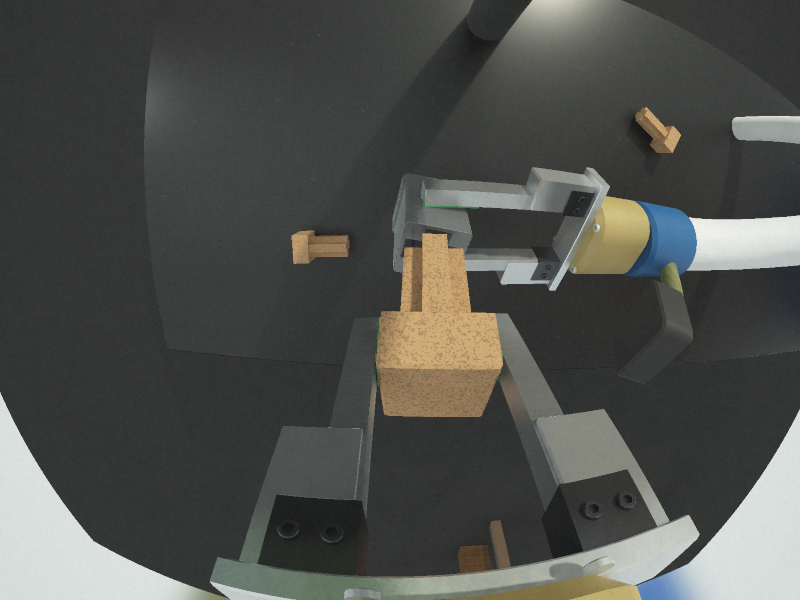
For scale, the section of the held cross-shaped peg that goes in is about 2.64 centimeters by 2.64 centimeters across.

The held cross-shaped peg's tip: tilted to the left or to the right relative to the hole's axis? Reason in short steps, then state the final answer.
Tip at (433, 256)
50 mm back along its center line: (435, 347)
If it were straight, that would be at (440, 349)
The difference has a component of 4.3 px to the left
At about 2.77 px/mm, that's 4.3 / 2.77 = 1.6 mm
Its tail end leans asin(1.6 / 50) = 2° that way, so its tip points to the right
=> right

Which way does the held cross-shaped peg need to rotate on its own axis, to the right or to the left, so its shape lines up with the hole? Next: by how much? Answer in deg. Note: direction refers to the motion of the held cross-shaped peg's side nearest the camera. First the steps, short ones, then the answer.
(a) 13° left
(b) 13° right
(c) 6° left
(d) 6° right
Across its tip, its midline runs from (404, 256) to (462, 257)
Matched to the hole, that would run from (405, 251) to (460, 262)
So it's rolled about 13° to the left
=> b

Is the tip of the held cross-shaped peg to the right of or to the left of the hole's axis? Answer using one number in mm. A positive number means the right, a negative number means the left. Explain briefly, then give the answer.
Tip at (433, 256), hole at (431, 253)
Gap along the axis ≈ 10.8 mm
Pushed straight in, it lands at (432, 242)
Its miss has a component of 1.7 px to the right
Scale that way ≈ 2.05 px/mm
Offset = 1.7 / 2.05 = 0.8 mm
=> 0.8

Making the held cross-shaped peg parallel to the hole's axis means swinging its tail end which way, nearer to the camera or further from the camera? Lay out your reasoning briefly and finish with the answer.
If it were straight, the held cross-shaped peg would be seen about 42° from end-on
It's seen about 40° from end-on
Its tail end leans 42 - 40 = 2° nearer to the camera, so its tip points further from the camera
=> further

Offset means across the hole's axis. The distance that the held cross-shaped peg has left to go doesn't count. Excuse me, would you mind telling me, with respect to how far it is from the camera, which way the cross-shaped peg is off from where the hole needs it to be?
Too near the camera

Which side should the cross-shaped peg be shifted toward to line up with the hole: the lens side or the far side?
the far side

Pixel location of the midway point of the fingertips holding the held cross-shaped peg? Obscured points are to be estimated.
(432, 327)

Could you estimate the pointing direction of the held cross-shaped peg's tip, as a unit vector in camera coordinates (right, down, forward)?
[0.05, -0.74, 0.67]
